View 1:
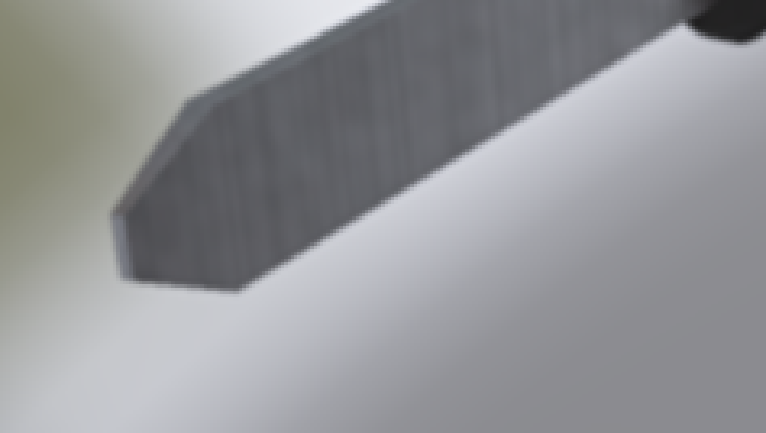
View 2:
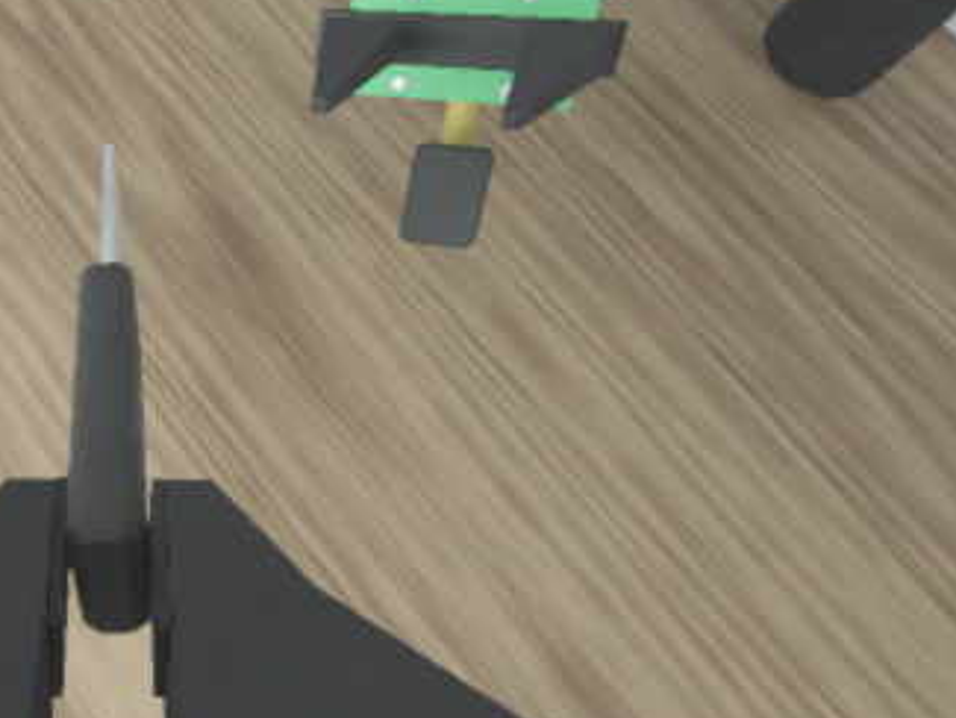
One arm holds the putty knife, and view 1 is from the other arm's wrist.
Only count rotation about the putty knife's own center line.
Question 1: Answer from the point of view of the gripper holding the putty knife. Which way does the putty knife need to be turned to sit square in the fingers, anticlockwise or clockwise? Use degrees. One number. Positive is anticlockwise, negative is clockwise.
-7
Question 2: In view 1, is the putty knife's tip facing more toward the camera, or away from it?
toward
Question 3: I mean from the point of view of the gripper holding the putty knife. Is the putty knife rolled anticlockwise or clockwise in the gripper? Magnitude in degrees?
anticlockwise, 7°
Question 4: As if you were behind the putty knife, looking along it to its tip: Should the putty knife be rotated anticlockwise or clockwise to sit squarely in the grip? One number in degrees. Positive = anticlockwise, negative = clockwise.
-7
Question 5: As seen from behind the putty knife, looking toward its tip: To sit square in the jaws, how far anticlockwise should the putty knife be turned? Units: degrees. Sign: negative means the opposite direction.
-7
